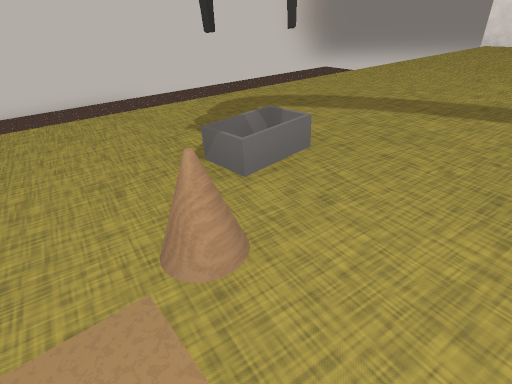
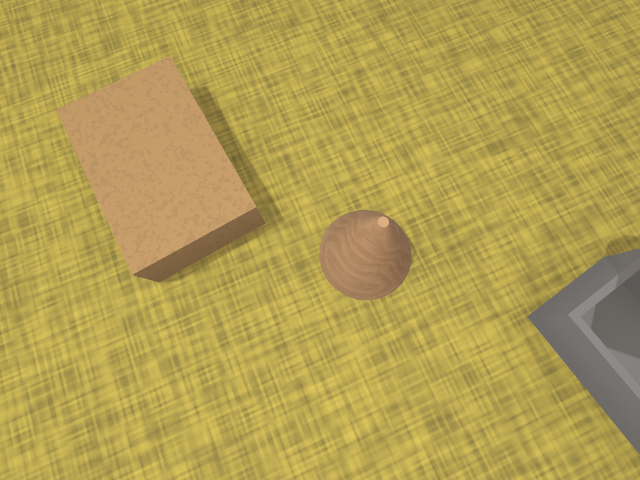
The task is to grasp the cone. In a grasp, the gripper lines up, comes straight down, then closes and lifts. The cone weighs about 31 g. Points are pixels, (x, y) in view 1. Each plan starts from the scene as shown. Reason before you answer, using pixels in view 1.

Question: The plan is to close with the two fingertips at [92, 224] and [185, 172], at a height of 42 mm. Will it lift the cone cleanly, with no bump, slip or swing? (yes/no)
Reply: Way in: clear.
Between the pads: nothing. They close 2 mm to the side of it.
Answer: no

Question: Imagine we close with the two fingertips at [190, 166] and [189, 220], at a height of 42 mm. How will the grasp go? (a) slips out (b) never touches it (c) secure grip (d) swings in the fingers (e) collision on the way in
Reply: Way in: clear.
The fingers overlap it by 22 mm from their tips.
Width at the pads: 21 mm
Once gripped, the pads press on it about 20° from head-on.
Weight: about 31 g
Center of mass: [201, 225], 2 mm horizontally from the middle of where it's gripped
The pads can hold that.
Answer: c

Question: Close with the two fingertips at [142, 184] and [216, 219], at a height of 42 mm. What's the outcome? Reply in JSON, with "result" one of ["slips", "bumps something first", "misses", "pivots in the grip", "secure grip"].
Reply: Way in: clear.
The fingers overlap it by 9 mm from their tips.
They meet a corner or a slope.
That's too steep for friction to hold.
Answer: {"result": "slips"}

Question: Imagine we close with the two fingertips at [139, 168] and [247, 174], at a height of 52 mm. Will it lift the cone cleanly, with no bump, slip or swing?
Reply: Way in: clear.
The fingers overlap it by 12 mm from their tips.
Width at the pads: 12 mm
Once gripped, the pads press on it about 20° from head-on.
Weight: about 31 g
Center of mass: [201, 225], 0 mm horizontally from the middle of where it's gripped
The pads can hold that.
Answer: Yes

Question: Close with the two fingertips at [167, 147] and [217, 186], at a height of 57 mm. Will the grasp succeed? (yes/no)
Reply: Way in: clear.
The fingers overlap it by 6 mm from their tips.
Width at the pads: 9 mm
Once gripped, the pads press on it about 20° from head-on.
Weight: about 31 g
Center of mass: [201, 225], 1 mm horizontally from the middle of where it's gripped
The pads can hold that.
Answer: yes

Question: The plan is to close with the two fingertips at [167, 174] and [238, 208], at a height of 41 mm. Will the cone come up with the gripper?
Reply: Way in: clear.
The fingers overlap it by 22 mm from their tips.
Width at the pads: 21 mm
Once gripped, the pads press on it about 20° from head-on.
Weight: about 31 g
Center of mass: [201, 225], 1 mm horizontally from the middle of where it's gripped
The pads can hold that.
Answer: Yes
